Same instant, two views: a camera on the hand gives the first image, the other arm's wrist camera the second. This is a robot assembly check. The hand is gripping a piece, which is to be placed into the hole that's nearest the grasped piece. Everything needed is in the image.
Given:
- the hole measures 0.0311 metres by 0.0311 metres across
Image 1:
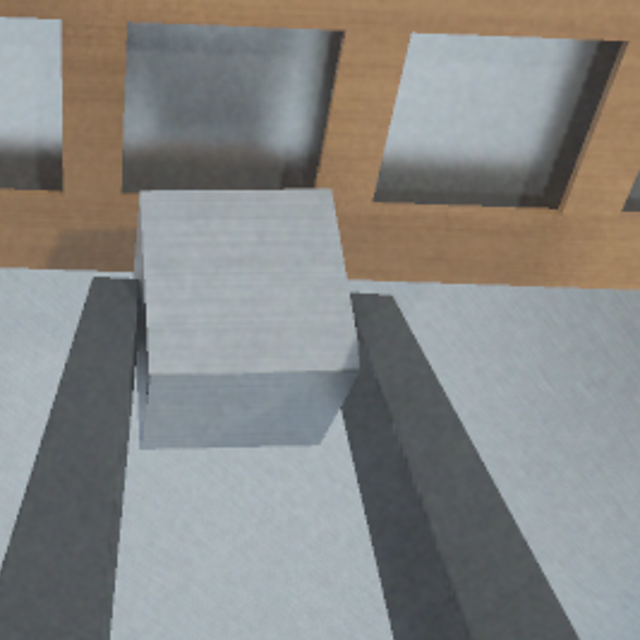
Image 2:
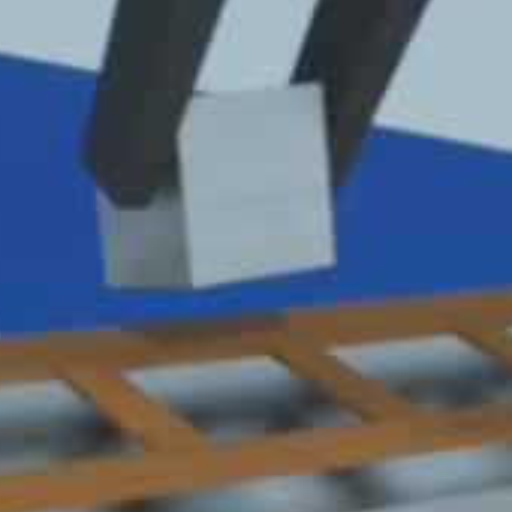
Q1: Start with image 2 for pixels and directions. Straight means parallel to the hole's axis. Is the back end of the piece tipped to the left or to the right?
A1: left
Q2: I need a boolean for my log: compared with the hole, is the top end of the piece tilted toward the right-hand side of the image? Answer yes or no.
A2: no
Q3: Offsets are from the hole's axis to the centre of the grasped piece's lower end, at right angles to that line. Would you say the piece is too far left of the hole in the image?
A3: Yes
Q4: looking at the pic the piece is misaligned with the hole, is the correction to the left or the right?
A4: to the right
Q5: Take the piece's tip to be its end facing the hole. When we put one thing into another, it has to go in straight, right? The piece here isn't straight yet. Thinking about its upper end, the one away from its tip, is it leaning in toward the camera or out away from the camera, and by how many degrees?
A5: Out away from the camera, 14 degrees.
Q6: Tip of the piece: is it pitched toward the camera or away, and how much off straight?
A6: Toward, 14°
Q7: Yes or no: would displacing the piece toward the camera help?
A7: Yes
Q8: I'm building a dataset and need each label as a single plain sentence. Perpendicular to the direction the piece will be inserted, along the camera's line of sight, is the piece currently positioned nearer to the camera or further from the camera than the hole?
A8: It is positioned further from the camera.
